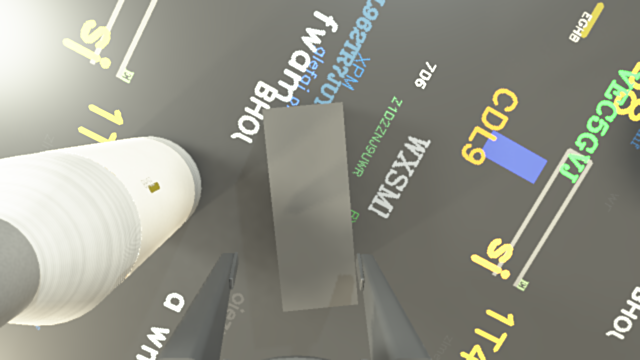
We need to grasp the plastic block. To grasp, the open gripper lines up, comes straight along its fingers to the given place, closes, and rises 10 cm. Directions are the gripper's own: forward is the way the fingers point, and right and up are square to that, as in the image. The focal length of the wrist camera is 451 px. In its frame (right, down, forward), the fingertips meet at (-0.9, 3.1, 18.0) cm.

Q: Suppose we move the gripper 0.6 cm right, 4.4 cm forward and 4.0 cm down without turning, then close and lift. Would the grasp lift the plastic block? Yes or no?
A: Yes

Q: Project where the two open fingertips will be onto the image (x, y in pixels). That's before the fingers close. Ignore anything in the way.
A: (264, 264) and (353, 265)

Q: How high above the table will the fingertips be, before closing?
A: 0.5 cm
